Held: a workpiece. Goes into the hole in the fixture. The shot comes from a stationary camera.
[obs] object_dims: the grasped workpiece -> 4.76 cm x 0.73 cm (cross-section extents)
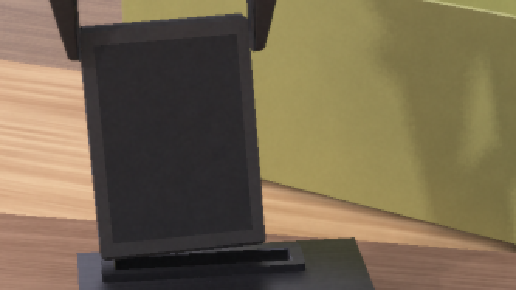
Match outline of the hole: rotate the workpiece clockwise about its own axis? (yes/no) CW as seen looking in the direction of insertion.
yes
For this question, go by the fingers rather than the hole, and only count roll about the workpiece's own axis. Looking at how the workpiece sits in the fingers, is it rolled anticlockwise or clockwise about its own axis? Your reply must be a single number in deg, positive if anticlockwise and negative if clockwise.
0
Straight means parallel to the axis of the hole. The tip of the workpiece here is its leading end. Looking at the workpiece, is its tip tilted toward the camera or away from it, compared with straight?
toward
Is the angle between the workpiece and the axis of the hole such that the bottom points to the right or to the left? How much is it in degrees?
2° right
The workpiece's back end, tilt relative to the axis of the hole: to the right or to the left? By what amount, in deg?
2° left
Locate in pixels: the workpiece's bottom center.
(183, 250)
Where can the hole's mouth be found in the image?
(202, 258)
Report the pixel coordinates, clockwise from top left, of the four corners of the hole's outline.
(114, 257), (287, 247), (290, 259), (115, 269)
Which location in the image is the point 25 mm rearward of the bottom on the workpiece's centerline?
(175, 166)
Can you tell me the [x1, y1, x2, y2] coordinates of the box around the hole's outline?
[114, 247, 290, 269]
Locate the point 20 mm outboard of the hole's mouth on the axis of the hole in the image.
(199, 193)
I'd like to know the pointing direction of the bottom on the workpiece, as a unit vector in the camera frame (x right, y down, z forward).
[0.05, 0.96, 0.27]
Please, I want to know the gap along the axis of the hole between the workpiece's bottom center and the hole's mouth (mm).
2.2
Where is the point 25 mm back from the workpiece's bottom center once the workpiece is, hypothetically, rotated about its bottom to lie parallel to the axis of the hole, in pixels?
(179, 168)
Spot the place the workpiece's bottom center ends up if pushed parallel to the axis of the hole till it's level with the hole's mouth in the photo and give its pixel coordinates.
(183, 257)
